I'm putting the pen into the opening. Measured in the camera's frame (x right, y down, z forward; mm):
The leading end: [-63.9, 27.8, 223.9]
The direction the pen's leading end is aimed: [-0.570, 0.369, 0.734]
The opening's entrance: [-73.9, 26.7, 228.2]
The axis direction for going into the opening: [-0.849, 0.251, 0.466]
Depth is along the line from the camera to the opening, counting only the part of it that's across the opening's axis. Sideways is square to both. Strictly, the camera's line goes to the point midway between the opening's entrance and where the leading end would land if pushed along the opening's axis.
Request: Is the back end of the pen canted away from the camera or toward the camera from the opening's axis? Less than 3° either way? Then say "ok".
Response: Toward

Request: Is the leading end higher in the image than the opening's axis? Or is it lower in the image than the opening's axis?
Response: Lower

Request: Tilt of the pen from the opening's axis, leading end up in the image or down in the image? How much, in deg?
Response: Down, 10°

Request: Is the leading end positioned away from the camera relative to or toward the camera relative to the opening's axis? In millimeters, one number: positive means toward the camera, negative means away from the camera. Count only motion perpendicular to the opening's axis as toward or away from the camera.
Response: -0.6
